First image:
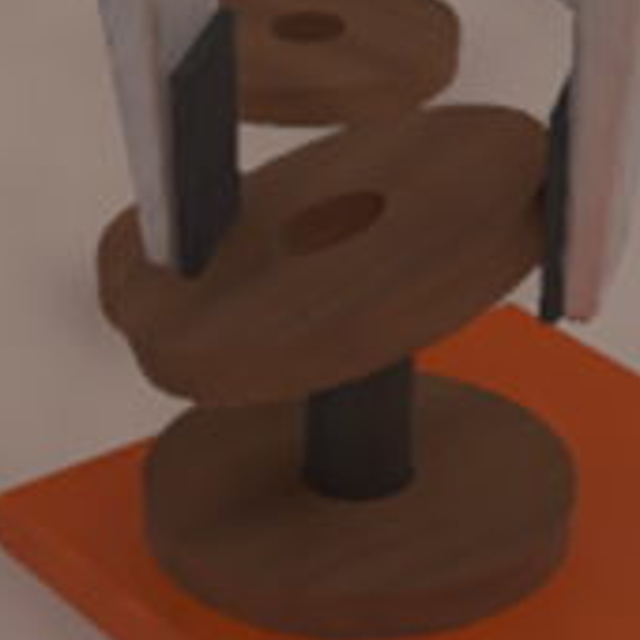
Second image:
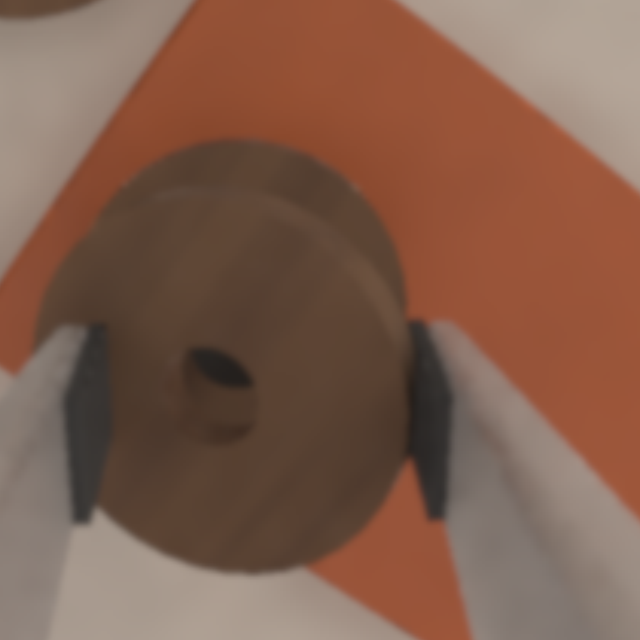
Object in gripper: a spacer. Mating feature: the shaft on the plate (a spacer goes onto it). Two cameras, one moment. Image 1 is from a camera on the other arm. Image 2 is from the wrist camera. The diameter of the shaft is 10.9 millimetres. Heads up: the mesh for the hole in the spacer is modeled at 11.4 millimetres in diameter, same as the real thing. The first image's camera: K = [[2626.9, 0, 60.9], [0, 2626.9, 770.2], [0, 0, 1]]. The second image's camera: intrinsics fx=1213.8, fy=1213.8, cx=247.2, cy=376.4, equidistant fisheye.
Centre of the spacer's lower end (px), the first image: [350, 276]
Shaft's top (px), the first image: [360, 344]
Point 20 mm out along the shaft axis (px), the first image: [365, 152]
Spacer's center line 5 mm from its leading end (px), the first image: [331, 230]
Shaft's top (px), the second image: [237, 344]
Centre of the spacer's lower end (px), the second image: [229, 377]
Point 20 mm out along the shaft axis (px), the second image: [235, 401]
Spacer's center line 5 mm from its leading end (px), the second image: [211, 394]
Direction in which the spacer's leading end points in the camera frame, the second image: [0.36, -0.36, 0.86]
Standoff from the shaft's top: 0.79 cm
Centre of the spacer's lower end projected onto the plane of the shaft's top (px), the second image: [230, 356]
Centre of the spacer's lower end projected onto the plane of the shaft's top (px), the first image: [348, 350]
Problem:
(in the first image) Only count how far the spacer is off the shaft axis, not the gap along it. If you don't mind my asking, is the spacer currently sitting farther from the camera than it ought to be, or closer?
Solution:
closer
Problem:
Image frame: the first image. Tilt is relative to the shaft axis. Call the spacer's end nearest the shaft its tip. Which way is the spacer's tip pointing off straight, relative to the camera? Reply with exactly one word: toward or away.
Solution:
toward
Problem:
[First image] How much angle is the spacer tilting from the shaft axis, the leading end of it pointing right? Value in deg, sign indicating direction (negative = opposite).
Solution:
21
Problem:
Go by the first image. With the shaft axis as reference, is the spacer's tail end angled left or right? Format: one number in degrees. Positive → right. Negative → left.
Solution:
-21
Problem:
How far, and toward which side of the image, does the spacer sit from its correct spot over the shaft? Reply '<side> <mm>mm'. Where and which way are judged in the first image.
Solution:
left 1.2mm
